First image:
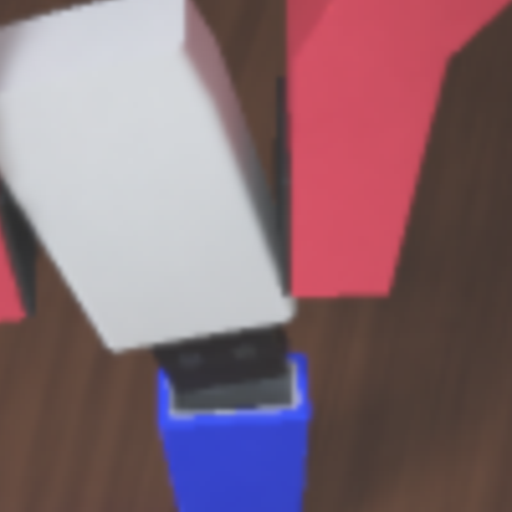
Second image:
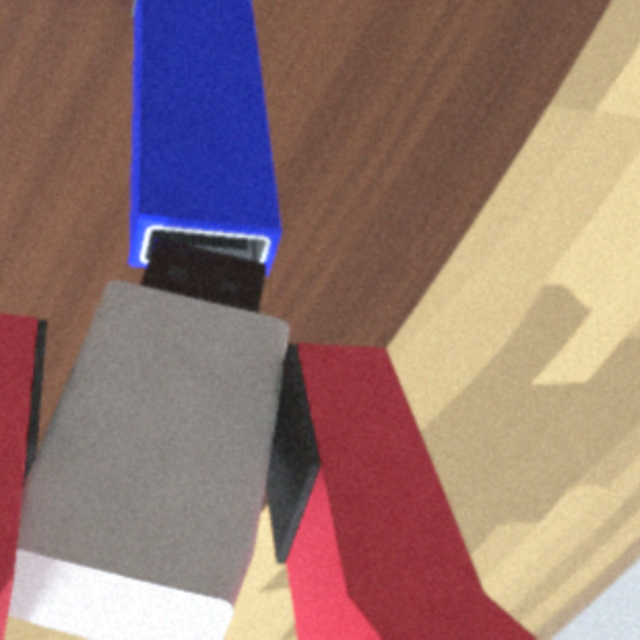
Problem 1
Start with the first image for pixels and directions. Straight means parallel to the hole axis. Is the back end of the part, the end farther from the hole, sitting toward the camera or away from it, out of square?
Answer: Away from it
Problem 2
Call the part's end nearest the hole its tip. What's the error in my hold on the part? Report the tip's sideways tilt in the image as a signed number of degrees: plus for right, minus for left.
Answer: 11.8°
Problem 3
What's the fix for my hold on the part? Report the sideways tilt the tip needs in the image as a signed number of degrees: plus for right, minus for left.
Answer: -11.8°
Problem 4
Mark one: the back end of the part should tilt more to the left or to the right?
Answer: right
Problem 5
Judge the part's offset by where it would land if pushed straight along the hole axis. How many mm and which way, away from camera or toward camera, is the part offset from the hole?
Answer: 0.9 mm away from the camera.
